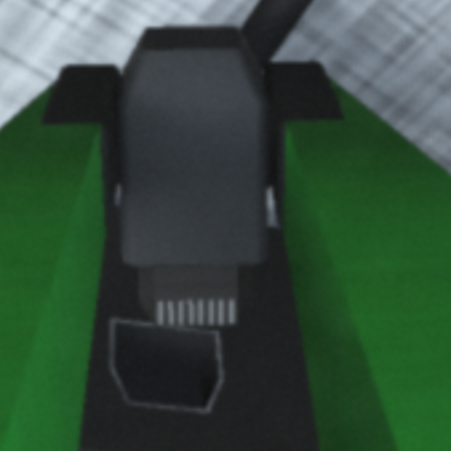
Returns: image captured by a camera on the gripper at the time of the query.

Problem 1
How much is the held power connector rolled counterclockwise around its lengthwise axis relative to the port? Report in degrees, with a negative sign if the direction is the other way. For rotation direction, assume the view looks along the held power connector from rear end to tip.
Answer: -4

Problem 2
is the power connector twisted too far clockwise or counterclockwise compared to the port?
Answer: clockwise

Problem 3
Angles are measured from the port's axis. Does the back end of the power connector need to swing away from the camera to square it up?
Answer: No

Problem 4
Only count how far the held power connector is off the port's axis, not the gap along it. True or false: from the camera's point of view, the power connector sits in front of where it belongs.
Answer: False

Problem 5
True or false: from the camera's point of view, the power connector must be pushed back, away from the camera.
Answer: False

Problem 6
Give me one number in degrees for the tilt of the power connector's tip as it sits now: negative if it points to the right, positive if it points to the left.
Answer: -18°

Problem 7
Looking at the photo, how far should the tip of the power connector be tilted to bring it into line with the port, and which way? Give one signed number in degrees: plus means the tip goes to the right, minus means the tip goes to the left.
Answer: -18°

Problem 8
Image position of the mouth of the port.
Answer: (166, 365)

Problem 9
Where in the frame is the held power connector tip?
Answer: (195, 299)

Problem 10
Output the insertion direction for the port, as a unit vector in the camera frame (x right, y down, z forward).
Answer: [-0.25, 0.77, 0.59]

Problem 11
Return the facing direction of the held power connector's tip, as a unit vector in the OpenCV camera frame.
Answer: [0.01, 0.94, 0.35]

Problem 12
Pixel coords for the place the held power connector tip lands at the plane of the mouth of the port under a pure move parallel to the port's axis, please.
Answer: (176, 353)
